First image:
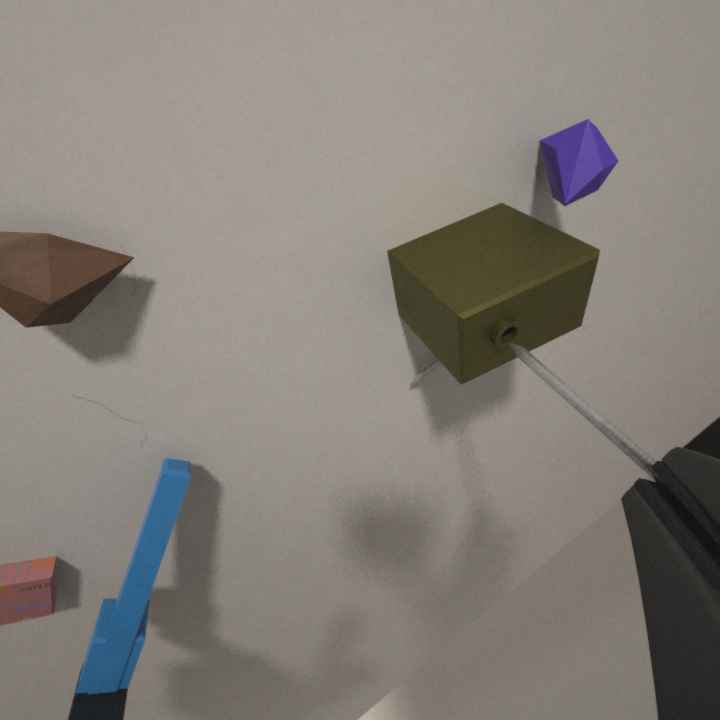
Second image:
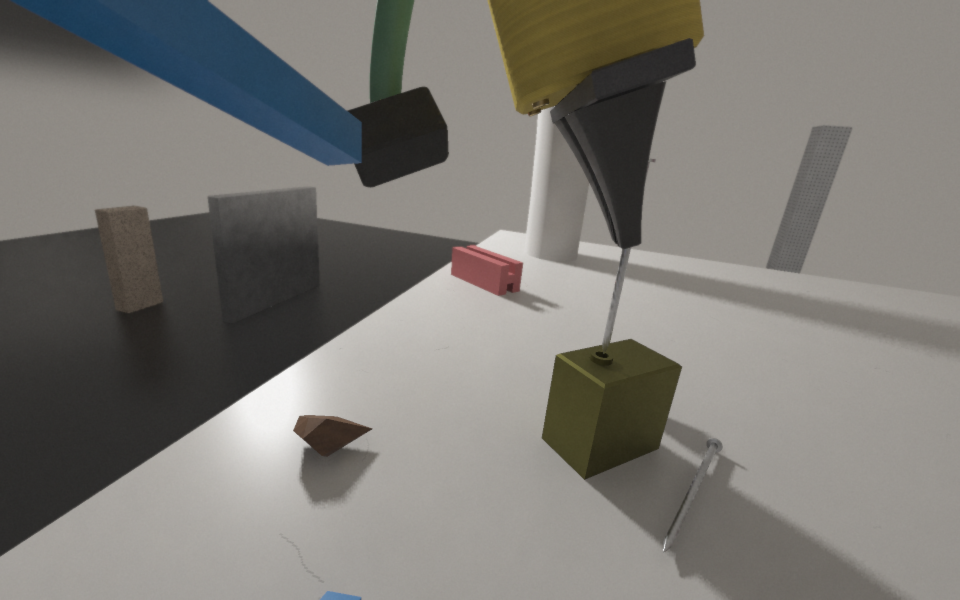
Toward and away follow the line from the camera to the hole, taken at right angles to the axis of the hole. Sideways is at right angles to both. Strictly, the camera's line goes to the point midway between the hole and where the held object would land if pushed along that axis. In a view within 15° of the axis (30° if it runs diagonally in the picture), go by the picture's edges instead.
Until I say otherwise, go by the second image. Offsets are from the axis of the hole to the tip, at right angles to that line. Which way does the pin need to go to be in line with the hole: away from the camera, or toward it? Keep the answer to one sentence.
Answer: It needs to go away from the camera.

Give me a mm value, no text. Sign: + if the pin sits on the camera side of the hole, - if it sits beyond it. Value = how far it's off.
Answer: 1.5

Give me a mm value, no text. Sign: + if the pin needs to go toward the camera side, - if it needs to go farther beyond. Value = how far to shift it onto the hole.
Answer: -1.5
